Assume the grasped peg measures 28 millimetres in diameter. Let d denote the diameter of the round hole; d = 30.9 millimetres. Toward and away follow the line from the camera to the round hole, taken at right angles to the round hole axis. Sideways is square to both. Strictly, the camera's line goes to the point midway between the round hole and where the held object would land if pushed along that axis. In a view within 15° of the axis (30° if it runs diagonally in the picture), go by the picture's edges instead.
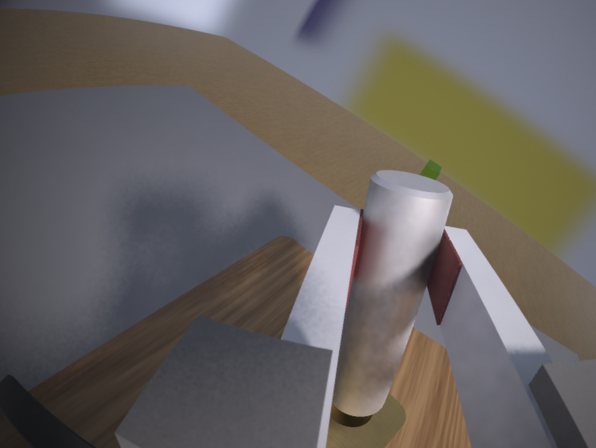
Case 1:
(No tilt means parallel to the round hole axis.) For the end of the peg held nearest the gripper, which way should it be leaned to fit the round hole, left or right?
right
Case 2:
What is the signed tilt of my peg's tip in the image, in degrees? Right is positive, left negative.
20°
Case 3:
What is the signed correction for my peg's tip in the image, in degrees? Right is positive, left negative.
-20°
